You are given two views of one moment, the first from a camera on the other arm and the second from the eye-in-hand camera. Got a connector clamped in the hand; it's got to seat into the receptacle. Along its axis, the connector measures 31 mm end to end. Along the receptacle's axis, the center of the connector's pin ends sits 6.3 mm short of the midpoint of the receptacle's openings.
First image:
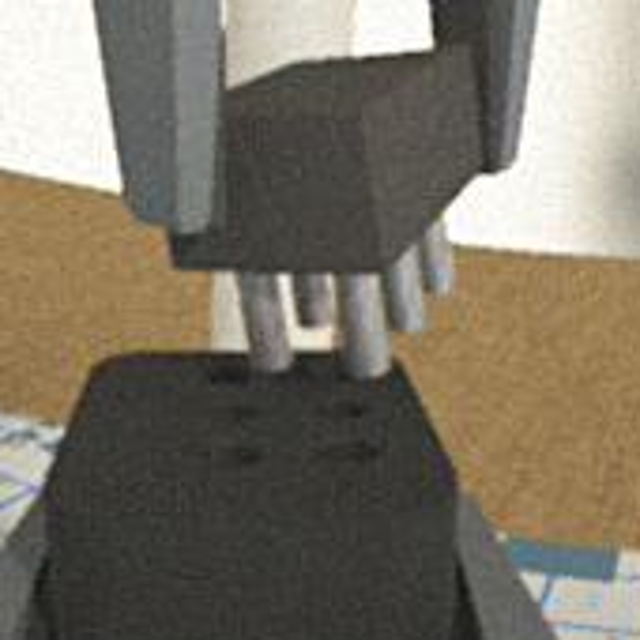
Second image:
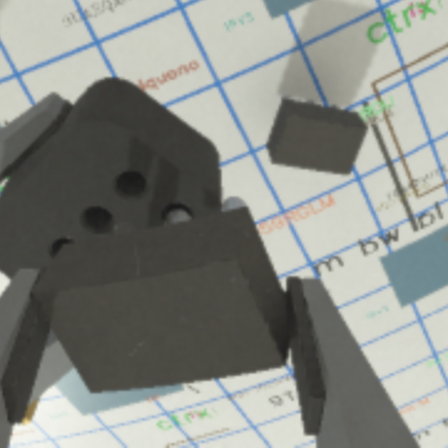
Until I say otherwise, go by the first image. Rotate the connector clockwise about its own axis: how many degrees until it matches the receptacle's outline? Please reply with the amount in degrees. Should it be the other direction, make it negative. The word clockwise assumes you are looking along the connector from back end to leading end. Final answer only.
-29.5
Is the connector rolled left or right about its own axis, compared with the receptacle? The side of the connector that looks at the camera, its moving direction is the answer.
left
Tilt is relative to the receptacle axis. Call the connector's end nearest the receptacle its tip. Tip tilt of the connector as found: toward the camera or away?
As found, the tip is tilted 5.1° away from the camera.
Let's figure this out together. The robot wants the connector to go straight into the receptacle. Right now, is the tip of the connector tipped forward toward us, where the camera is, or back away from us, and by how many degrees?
Back away from us, 5.1 degrees.
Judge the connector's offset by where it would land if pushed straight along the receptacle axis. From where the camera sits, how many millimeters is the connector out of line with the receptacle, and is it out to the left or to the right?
8.9 mm, to the right
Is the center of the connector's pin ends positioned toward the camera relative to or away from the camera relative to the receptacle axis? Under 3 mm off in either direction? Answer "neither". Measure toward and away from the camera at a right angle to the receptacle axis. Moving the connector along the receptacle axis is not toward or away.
away
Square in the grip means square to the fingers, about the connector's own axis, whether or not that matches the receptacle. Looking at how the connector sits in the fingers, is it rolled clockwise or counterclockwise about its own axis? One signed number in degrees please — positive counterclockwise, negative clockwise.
+21.8
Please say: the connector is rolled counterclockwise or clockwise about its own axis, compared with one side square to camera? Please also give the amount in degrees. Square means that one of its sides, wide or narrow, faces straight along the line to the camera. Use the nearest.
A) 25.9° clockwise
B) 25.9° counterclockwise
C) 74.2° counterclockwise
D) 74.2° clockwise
A
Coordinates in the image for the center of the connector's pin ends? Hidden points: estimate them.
[360, 324]
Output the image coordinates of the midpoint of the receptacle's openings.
[283, 408]
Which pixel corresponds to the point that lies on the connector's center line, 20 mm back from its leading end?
[336, 170]
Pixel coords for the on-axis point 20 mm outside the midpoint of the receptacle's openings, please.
[281, 239]
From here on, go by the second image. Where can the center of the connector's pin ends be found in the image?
[189, 242]
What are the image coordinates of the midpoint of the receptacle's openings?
[119, 234]
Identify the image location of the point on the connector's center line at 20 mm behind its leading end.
[169, 298]
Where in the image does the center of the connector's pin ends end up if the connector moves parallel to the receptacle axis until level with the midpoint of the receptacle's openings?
[189, 226]
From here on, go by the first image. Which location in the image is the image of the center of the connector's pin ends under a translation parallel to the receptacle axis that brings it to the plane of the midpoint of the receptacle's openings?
[360, 371]
